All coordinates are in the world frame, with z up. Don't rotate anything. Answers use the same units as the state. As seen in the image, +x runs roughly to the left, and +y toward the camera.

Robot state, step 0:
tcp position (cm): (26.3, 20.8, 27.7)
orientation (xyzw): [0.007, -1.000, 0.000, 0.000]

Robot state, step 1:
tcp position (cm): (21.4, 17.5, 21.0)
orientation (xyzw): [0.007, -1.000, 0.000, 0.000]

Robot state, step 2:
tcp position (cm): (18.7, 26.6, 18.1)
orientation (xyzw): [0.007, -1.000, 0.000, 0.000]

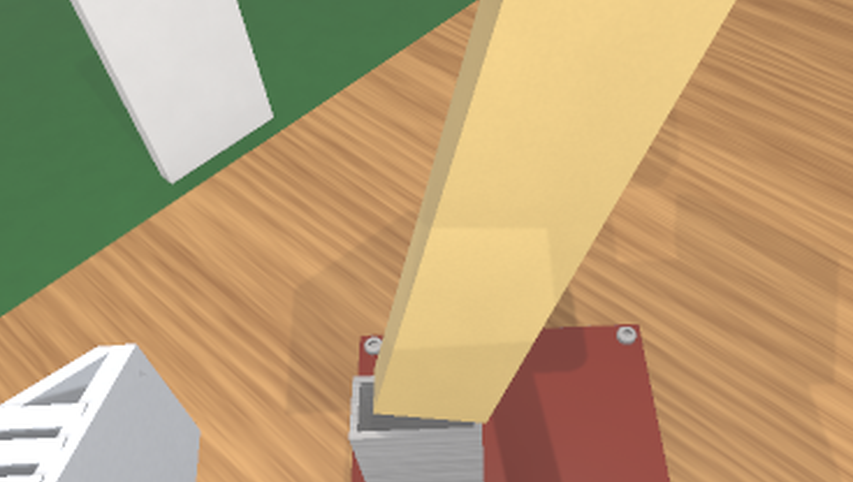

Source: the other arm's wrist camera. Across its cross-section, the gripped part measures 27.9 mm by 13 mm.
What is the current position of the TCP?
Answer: (18.7, 26.6, 18.1)
